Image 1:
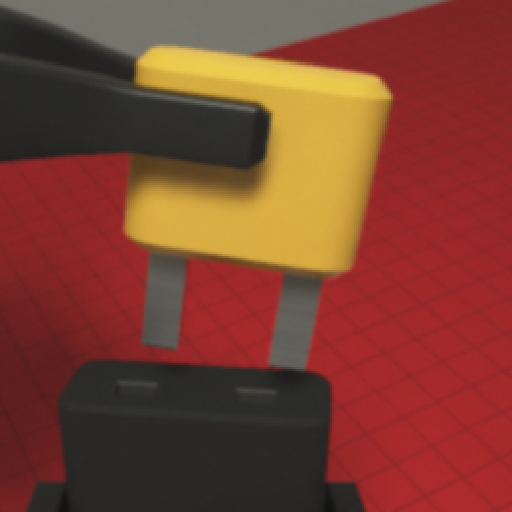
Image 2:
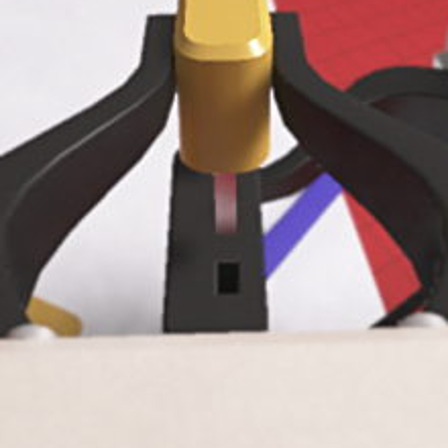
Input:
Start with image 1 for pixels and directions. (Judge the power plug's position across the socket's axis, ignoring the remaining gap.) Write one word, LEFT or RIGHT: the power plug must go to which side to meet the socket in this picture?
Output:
LEFT
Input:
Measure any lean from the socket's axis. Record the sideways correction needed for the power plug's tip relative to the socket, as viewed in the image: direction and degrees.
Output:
Right, 7°
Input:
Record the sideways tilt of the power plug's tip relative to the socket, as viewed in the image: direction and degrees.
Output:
Left, 7°
